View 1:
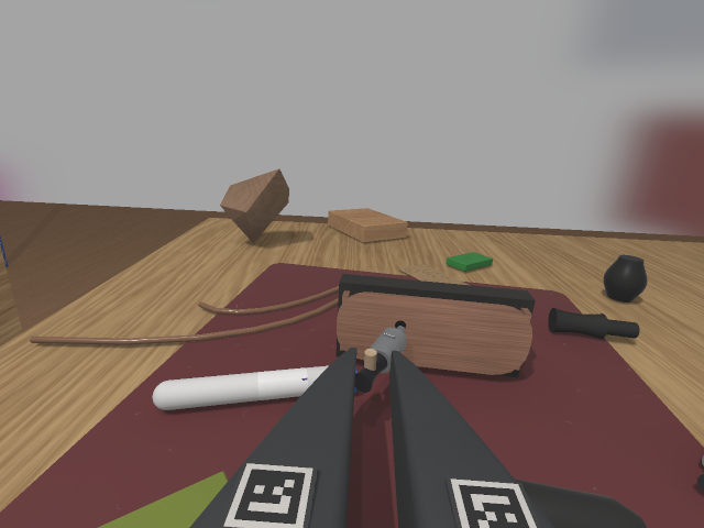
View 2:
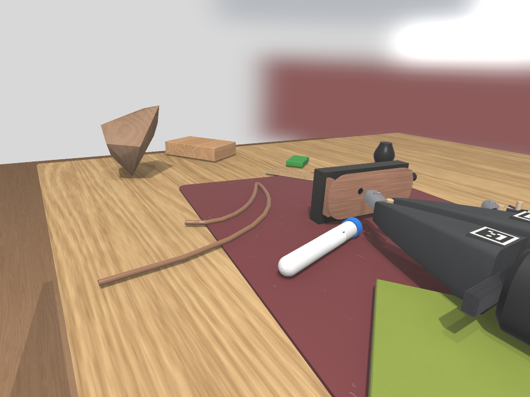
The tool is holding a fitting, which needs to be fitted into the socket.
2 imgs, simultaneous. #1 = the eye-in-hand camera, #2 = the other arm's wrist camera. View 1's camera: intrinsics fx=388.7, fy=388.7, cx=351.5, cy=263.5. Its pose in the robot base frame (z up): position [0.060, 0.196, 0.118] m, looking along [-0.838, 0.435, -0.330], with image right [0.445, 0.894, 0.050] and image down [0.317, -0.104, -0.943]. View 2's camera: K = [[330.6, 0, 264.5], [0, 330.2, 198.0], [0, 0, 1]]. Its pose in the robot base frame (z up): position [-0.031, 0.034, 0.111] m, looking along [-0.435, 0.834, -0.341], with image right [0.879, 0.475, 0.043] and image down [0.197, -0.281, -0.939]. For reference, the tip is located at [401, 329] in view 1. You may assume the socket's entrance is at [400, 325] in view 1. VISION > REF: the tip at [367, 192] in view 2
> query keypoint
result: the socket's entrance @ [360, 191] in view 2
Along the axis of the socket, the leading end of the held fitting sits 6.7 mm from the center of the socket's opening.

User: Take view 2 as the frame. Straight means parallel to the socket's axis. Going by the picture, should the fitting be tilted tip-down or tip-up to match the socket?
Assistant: tip-down

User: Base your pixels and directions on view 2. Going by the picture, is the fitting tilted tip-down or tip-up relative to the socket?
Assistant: tip-up

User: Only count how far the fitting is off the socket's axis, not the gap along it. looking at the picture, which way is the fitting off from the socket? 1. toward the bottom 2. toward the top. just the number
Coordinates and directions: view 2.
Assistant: 2

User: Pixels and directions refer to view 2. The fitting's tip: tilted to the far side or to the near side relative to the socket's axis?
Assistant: Far side

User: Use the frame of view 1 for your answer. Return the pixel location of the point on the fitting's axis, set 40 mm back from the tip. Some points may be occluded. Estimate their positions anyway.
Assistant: [364, 379]

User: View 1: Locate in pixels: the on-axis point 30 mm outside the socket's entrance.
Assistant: [400, 359]

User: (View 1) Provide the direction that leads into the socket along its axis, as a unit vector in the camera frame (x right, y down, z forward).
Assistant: [0.12, -0.32, 0.94]

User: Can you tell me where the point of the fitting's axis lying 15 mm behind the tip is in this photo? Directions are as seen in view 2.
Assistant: [375, 200]

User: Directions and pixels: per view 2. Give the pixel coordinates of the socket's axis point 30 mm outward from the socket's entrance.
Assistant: [389, 203]

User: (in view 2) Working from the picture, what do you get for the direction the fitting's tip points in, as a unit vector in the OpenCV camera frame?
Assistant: [-0.13, -0.42, 0.90]

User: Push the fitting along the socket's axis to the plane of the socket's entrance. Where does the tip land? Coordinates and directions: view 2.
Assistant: [361, 189]

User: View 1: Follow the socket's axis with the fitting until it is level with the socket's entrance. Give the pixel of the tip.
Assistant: [401, 323]
